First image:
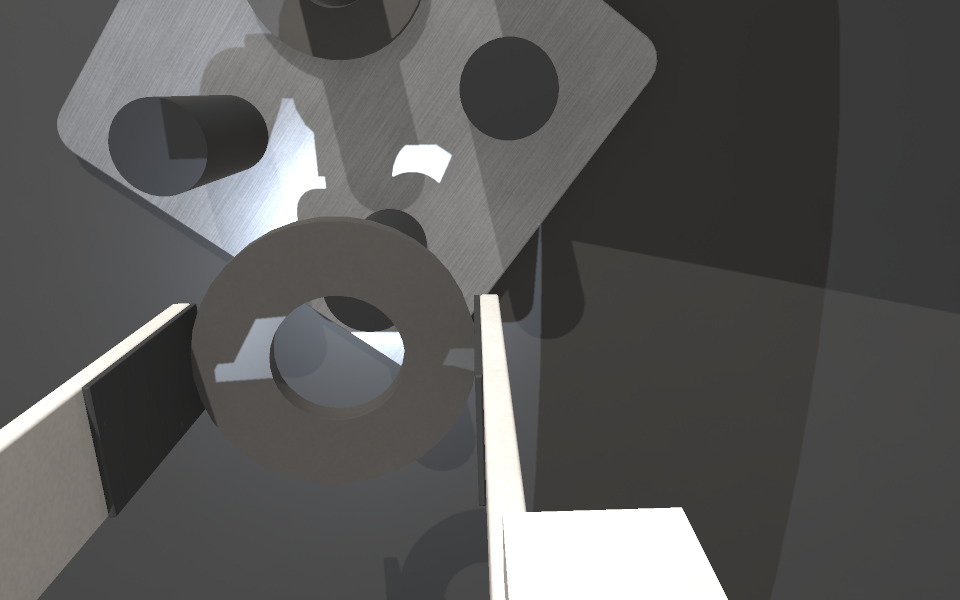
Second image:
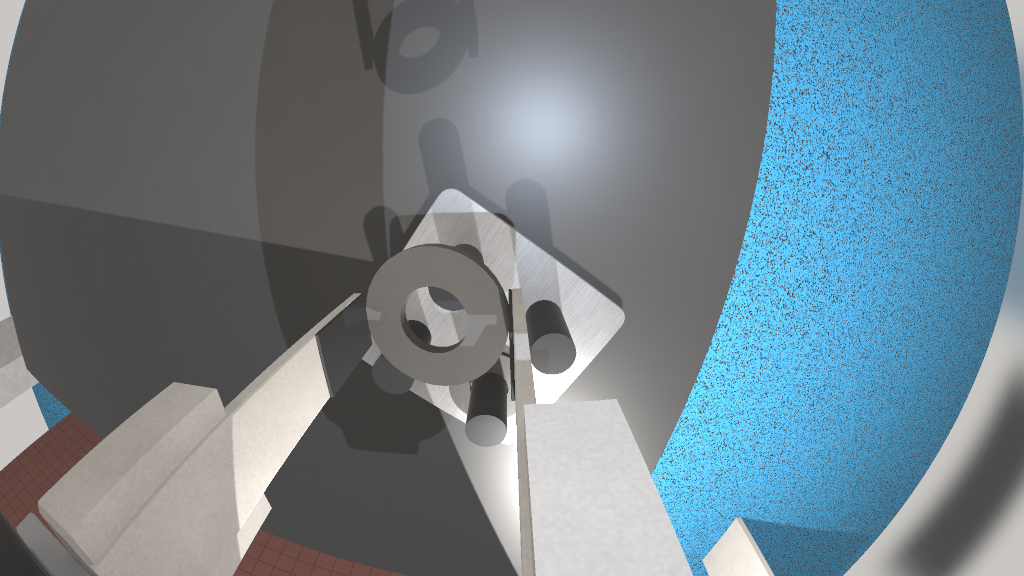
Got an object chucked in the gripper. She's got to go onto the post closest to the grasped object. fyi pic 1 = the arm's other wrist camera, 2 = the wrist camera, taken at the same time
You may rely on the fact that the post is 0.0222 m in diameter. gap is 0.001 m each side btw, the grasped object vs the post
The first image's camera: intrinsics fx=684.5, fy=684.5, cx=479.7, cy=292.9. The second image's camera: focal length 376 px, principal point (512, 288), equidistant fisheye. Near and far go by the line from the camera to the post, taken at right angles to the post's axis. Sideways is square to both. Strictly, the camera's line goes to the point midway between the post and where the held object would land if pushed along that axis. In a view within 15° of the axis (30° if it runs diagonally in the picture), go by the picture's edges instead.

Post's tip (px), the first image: (368, 288)
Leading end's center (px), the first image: (339, 349)
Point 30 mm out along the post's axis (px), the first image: (346, 330)
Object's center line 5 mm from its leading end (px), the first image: (338, 359)
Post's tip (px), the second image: (452, 287)
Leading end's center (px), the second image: (437, 315)
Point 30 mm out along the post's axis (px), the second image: (441, 310)
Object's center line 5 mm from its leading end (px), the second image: (433, 320)
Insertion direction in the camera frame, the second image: [-0.01, -0.29, 0.96]
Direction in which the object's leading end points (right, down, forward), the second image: [0.11, -0.29, 0.95]
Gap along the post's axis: 38 mm
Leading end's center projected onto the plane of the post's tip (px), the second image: (452, 285)
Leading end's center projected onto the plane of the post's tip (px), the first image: (368, 292)
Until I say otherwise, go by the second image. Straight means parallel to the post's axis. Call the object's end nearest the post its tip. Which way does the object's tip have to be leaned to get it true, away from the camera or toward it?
Away
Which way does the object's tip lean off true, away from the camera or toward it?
Toward
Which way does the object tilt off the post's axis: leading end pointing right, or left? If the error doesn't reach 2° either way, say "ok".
Right
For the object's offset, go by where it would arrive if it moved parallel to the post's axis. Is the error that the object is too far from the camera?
No
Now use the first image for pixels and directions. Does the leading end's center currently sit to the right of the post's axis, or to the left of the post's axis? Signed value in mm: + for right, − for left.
0
